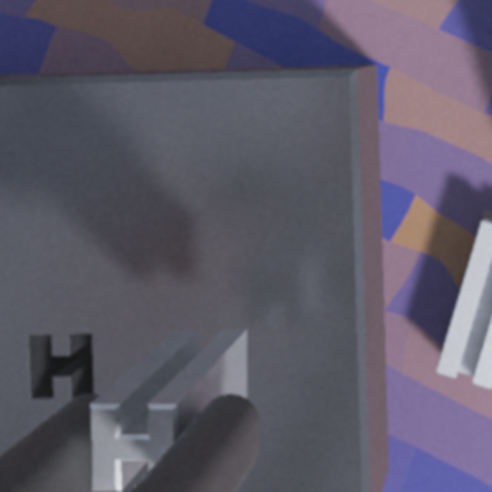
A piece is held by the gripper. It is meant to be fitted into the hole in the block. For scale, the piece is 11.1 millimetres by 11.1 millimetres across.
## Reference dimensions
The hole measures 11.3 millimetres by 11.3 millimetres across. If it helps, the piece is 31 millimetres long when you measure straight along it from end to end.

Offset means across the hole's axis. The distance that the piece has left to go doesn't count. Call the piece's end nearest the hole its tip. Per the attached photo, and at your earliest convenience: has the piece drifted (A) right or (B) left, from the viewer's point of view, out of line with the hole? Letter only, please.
A
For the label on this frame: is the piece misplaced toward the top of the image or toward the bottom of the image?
Top
